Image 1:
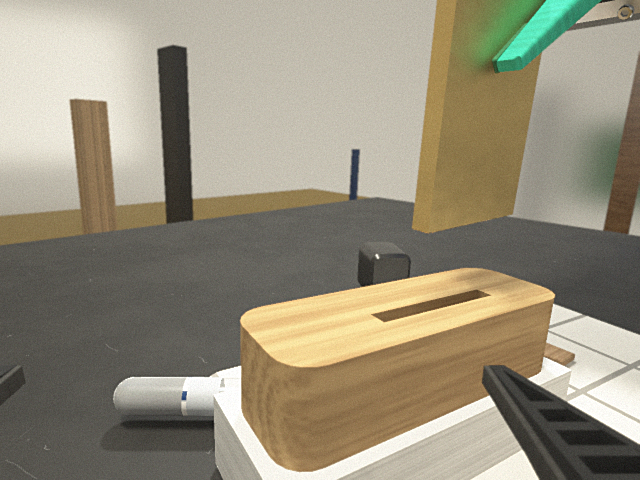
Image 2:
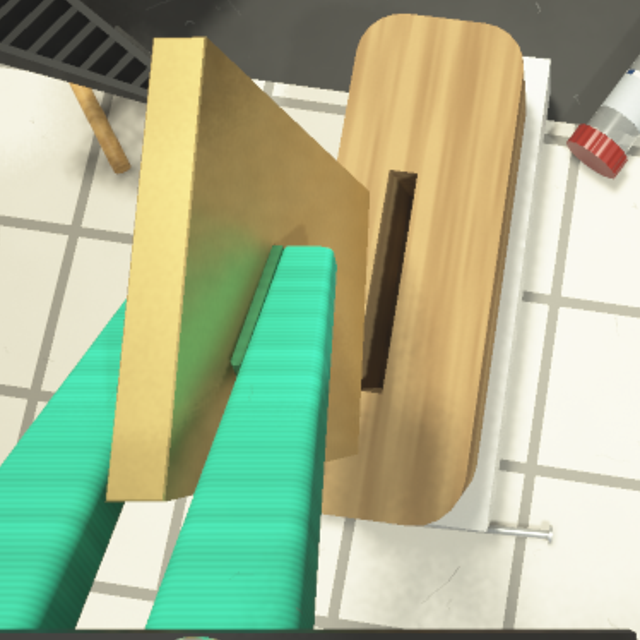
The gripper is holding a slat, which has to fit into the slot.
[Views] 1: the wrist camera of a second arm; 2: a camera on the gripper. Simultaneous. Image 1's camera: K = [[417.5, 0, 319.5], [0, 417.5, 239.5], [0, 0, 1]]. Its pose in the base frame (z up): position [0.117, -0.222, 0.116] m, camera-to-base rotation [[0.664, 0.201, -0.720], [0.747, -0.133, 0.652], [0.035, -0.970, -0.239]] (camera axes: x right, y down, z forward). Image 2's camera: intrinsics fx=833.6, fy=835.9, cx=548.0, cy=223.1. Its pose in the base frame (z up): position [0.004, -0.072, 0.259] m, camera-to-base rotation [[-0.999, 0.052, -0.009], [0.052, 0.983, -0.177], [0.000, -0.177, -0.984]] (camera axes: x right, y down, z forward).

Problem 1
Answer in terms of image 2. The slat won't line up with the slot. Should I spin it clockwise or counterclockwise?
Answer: Spin it 7° clockwise.
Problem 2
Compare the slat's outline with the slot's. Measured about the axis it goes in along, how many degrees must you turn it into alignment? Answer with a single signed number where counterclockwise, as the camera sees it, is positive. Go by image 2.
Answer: -7 degrees
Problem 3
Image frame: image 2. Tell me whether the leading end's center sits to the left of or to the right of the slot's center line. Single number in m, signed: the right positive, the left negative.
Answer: -0.001
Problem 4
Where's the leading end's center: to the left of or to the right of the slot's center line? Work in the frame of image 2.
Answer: left
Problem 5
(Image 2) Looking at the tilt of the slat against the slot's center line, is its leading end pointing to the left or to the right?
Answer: right
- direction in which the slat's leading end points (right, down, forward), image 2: [0.04, 0.20, 0.98]
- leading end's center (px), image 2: (348, 319)
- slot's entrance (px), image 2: (385, 279)
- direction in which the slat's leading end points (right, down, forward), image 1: [-0.04, 0.96, 0.29]
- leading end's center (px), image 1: (466, 221)
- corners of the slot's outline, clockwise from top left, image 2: (389, 169), (417, 173), (382, 393), (352, 389)
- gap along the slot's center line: 0.030 m
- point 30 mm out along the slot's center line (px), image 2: (357, 262)
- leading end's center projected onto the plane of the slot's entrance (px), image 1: (457, 298)
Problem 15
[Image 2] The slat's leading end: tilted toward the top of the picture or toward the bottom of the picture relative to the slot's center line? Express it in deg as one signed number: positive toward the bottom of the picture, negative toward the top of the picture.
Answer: 2
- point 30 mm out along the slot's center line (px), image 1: (444, 222)
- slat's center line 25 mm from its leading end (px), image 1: (477, 149)
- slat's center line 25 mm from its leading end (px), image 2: (308, 305)
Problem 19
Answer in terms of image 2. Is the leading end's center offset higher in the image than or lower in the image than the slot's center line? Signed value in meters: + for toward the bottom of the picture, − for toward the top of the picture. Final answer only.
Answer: 0.011
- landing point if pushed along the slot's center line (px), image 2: (378, 327)
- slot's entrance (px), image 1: (435, 304)
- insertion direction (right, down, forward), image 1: [-0.04, 0.97, 0.24]
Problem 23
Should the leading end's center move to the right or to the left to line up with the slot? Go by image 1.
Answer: left
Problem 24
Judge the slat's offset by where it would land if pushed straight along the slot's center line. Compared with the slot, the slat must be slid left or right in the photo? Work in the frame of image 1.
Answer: Left
